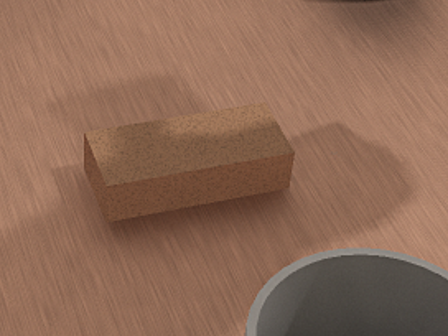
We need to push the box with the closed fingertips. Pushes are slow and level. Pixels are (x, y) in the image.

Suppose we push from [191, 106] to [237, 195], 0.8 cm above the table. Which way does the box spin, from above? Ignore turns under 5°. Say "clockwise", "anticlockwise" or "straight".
clockwise
